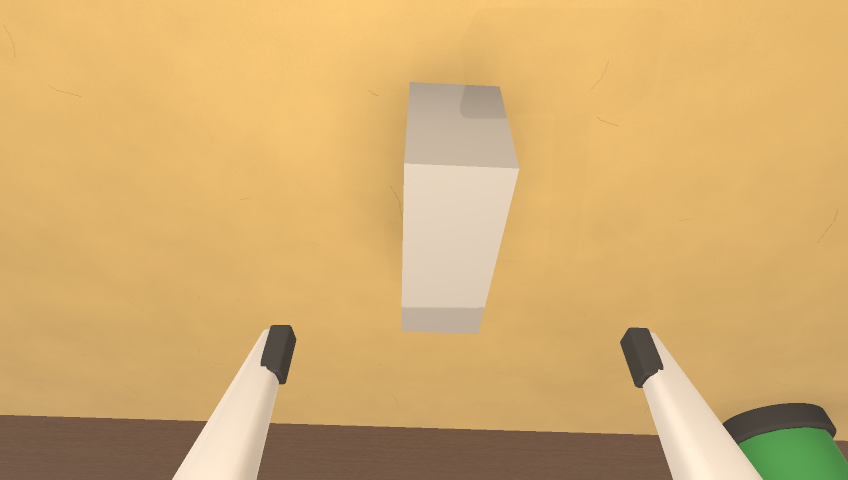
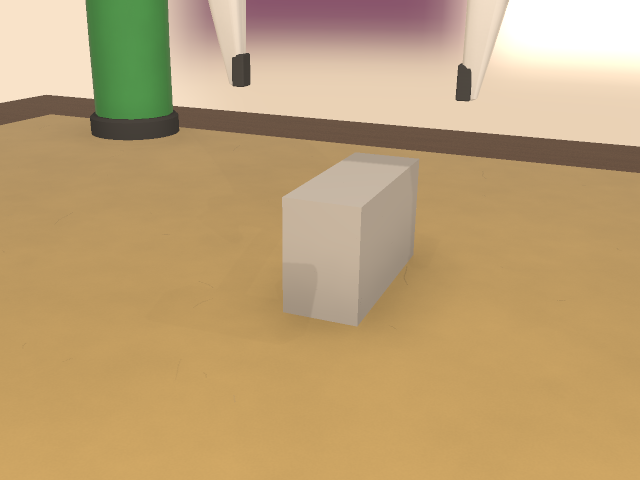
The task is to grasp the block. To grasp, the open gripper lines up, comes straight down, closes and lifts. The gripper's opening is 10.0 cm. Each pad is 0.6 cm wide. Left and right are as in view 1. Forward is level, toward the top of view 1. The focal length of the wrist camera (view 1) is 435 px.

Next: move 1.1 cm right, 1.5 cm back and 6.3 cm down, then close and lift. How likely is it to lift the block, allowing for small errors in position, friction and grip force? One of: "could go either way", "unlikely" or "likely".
likely
